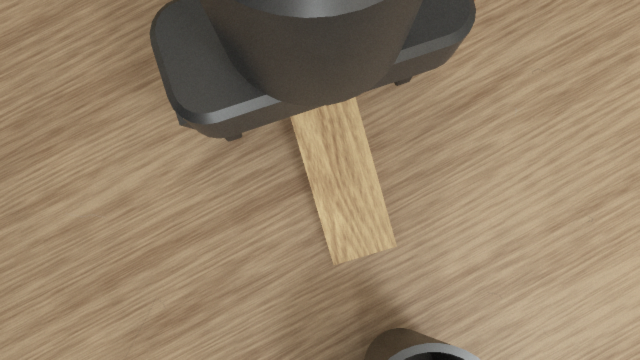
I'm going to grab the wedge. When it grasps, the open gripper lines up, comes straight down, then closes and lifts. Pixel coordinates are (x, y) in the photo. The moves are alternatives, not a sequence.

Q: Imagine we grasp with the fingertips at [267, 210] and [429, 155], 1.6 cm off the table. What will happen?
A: The fingers miss it, and close on air.

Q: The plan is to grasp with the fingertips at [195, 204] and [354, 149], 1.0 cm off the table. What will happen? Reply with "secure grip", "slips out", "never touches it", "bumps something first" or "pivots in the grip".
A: bumps something first

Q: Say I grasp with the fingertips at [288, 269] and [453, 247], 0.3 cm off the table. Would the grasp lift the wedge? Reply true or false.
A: false

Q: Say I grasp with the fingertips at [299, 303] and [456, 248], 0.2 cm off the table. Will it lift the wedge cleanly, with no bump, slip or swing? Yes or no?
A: No

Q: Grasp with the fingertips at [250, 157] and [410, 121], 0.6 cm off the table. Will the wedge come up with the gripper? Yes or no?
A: Yes

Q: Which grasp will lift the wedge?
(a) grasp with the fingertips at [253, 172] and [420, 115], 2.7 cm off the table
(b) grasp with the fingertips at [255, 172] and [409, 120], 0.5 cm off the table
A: (b)

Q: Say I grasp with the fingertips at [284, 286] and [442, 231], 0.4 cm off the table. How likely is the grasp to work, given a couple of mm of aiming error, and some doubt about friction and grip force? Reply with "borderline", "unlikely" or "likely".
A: borderline
